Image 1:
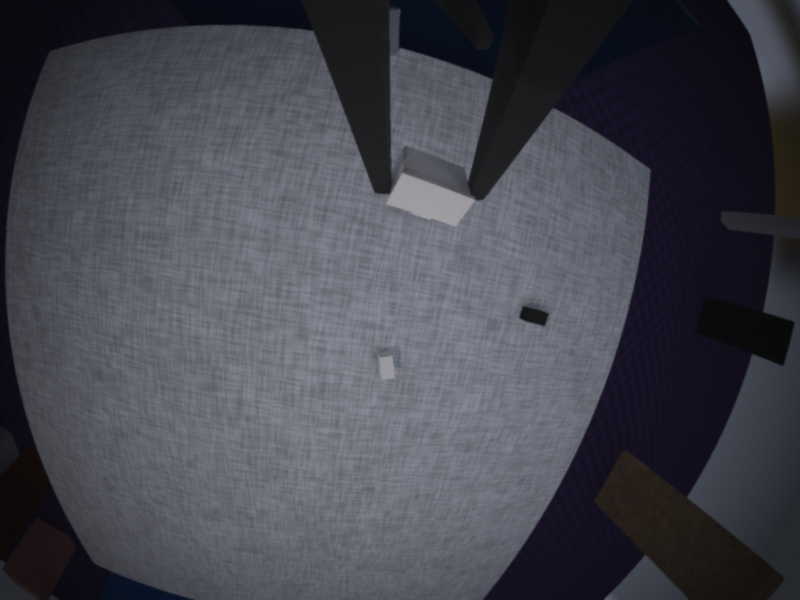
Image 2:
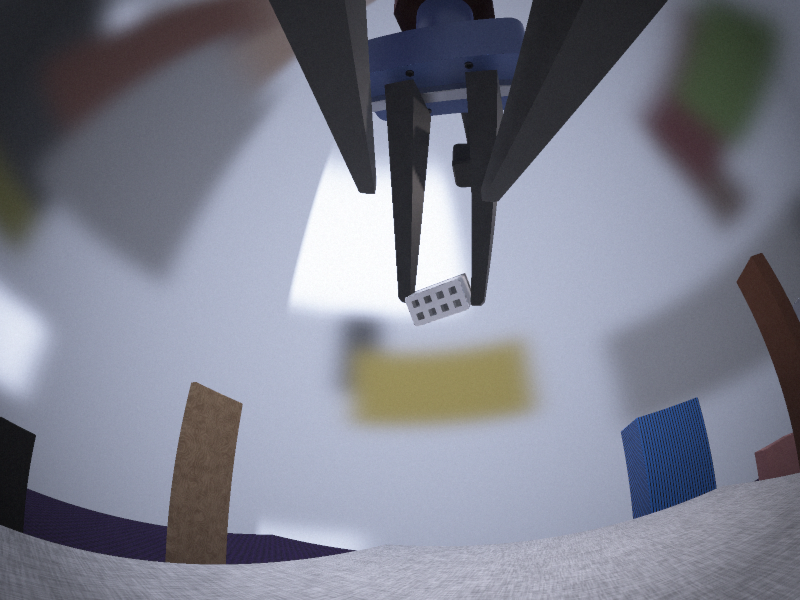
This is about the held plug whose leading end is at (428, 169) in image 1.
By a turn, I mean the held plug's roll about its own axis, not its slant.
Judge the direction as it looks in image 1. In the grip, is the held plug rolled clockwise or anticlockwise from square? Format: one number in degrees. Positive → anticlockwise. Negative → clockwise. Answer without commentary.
-21
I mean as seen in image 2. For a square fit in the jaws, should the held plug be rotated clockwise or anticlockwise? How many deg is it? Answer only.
clockwise, 21°
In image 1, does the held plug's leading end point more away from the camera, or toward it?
away
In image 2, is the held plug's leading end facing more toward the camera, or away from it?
toward
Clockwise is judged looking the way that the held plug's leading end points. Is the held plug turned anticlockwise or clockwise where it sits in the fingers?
clockwise
